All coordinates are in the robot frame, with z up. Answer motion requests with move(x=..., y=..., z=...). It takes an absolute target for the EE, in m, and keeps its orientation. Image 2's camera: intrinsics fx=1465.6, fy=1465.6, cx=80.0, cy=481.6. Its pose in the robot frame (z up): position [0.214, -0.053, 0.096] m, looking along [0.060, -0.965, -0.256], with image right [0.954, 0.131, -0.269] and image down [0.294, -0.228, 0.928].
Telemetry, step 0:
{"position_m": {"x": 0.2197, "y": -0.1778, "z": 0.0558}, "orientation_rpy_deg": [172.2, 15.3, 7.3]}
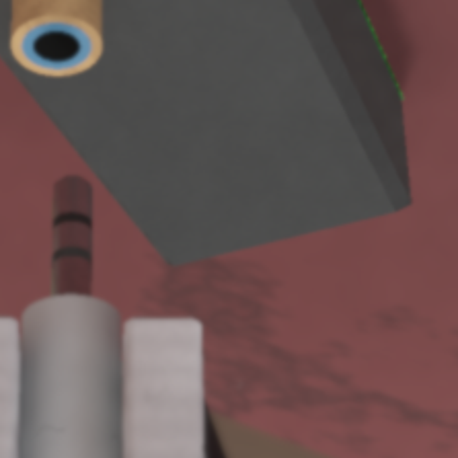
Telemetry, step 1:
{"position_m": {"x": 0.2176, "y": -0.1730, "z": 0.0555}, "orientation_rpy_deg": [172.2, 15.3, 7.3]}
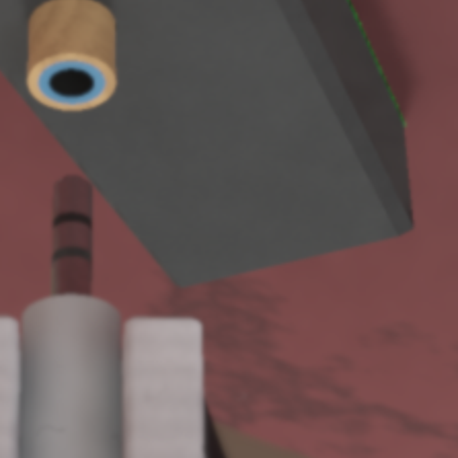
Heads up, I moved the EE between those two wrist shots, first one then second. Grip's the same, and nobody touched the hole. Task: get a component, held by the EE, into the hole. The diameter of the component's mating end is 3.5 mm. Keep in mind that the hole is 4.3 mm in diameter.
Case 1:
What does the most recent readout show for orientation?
[172.2, 15.3, 7.3]
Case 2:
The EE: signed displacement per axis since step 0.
{"x": -0.0021, "y": 0.0048, "z": -0.0003}
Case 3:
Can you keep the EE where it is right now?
move(x=0.2176, y=-0.1730, z=0.0555)
